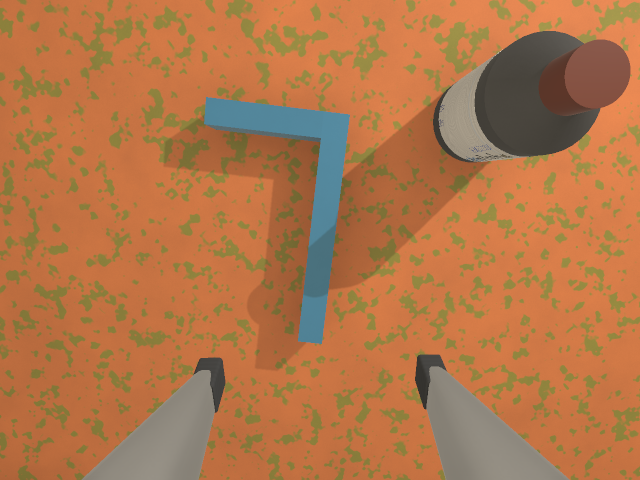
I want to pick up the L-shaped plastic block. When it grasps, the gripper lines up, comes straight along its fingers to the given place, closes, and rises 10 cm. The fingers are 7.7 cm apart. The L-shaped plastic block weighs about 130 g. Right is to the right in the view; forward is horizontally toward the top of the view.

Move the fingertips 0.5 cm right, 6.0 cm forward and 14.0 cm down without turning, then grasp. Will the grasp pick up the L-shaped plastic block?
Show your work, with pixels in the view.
Open fingertips: [271, 201] and [378, 200]
Their height above the table: 2.5 cm
Way in: clear.
The fingers overlap it by 0.9 cm from their tips.
Width at the pads: 1.9 cm
Once gripped, the pads press on it about 5° from head-on.
Weight: about 130 g
Center of mass: [304, 195]
The pads can hold that.
Answer: Yes

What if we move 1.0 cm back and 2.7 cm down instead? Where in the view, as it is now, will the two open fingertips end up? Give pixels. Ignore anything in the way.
[238, 363] and [401, 360]

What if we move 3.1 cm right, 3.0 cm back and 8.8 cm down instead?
[306, 350] and [429, 348]

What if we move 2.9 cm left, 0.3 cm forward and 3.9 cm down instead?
[182, 328] and [337, 326]

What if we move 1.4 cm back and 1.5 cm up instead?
[216, 423] and [423, 420]

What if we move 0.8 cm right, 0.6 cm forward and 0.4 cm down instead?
[245, 351] and [433, 349]

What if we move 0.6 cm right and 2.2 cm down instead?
[248, 348] and [417, 345]

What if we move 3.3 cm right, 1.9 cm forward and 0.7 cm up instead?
[305, 330] and [508, 327]

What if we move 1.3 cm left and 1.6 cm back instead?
[192, 407] and [381, 404]
